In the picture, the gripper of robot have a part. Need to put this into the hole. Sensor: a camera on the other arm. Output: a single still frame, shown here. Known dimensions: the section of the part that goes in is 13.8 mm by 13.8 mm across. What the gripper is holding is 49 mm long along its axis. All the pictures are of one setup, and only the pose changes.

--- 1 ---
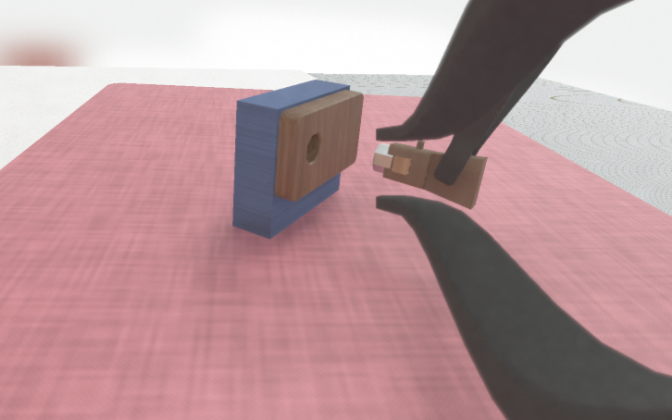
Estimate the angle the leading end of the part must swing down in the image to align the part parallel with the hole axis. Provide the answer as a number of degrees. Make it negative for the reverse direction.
+1

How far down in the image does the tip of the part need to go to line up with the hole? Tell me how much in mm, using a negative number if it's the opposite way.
+3.5

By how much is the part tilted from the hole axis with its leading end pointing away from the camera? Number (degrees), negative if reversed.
-1

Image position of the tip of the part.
(377, 156)

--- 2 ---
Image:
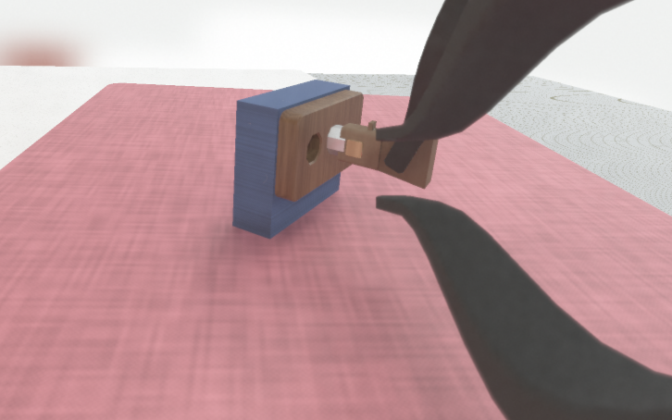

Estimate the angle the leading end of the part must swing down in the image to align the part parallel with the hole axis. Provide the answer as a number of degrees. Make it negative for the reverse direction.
0

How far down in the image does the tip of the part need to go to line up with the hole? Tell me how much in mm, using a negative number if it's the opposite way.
+6.8

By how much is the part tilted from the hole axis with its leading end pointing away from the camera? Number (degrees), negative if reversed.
-3

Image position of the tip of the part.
(332, 138)

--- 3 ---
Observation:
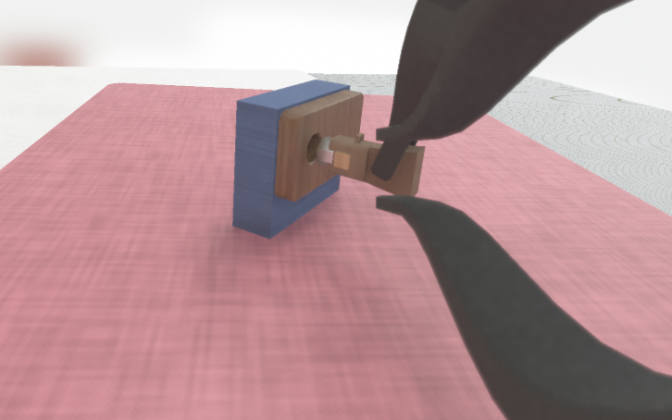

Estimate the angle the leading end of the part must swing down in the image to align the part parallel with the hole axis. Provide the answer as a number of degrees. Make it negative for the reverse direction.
0

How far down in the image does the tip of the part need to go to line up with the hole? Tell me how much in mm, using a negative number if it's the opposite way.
0.0

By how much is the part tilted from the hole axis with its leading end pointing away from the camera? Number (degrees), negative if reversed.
0

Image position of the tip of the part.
(322, 150)

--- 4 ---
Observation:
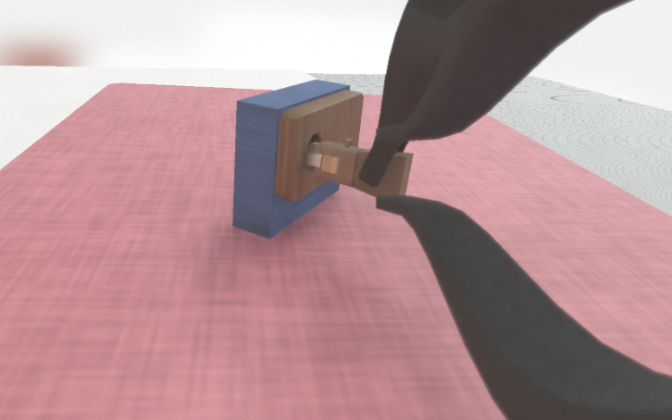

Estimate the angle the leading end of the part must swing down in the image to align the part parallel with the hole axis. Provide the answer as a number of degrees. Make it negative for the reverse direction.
0

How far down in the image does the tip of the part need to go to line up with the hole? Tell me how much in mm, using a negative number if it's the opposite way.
-4.0

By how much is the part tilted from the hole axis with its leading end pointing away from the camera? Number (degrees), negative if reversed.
-1

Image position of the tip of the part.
(310, 155)

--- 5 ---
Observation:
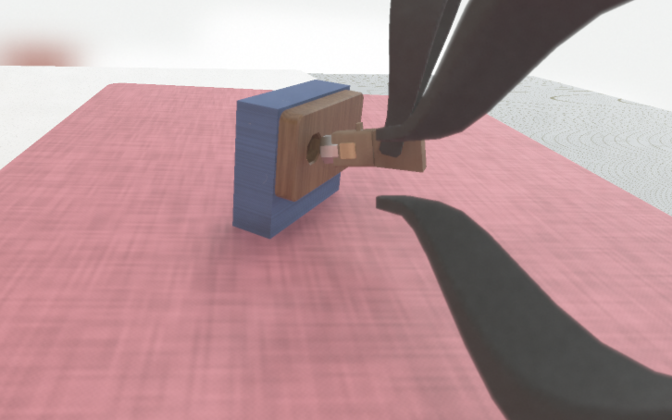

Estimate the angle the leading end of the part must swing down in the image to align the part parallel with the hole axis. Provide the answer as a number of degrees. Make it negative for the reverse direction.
-15

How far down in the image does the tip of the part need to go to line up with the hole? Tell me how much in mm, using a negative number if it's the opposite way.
+0.9

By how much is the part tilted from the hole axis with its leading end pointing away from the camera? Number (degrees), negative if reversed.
-4

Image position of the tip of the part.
(324, 149)

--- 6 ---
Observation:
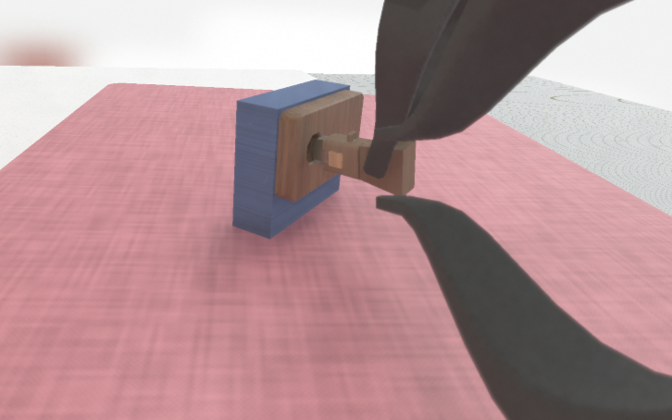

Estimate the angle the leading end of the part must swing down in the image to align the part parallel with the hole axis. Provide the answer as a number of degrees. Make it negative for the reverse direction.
-1

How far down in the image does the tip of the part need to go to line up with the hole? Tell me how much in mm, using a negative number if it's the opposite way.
+0.3

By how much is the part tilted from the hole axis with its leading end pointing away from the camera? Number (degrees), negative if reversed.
+9

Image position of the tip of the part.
(320, 149)
